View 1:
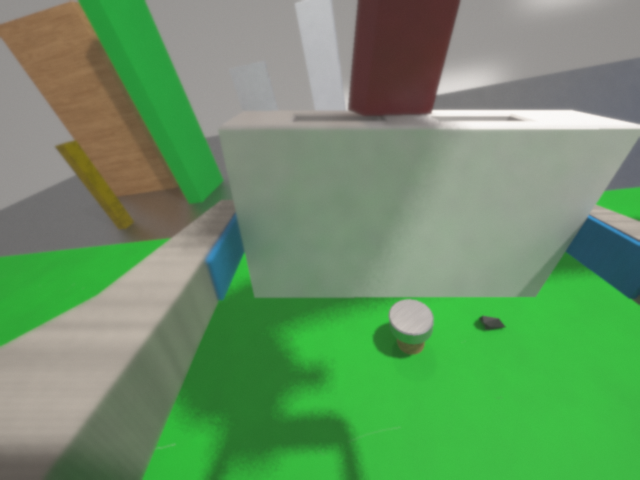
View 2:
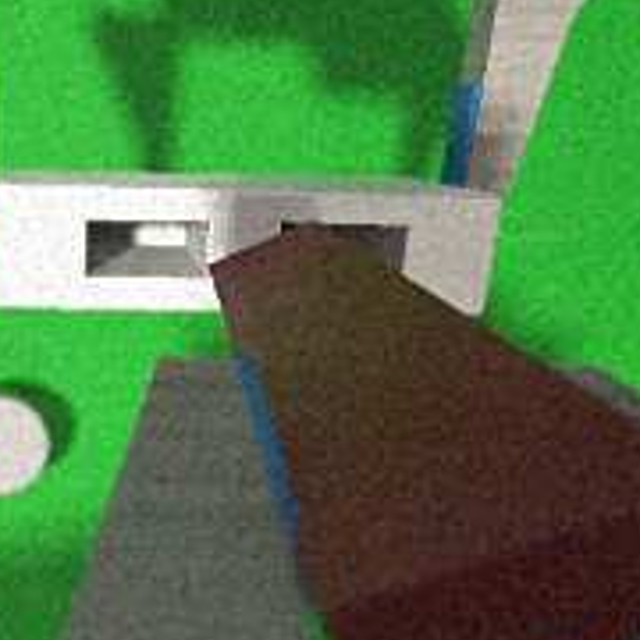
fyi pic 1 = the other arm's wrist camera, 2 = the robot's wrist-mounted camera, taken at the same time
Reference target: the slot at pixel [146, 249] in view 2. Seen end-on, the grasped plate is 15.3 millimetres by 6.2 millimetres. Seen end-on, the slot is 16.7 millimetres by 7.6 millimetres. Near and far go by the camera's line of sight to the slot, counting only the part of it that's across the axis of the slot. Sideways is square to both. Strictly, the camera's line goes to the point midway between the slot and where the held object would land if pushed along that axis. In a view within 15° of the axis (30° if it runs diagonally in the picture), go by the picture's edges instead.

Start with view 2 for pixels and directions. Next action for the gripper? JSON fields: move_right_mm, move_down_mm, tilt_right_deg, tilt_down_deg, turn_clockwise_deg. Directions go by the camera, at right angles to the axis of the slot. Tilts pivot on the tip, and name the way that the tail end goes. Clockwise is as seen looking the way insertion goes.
{"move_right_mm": -16.4, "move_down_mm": -1.7, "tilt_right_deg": 3, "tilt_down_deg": 0, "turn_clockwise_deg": 24}
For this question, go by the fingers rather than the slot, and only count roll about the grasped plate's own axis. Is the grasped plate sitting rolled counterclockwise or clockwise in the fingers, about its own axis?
counterclockwise
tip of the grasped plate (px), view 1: (389, 112)
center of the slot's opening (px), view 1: (477, 117)
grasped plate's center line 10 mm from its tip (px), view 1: (401, 48)
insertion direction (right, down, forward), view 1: [0.00, 0.83, 0.56]
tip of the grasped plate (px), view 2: (267, 263)
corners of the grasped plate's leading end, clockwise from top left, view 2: (206, 264), (315, 219), (329, 263), (222, 306)
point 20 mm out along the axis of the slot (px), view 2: (152, 271)
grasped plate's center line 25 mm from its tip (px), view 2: (291, 295)
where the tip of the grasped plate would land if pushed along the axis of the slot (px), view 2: (267, 263)
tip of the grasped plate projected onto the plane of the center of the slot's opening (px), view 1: (389, 115)
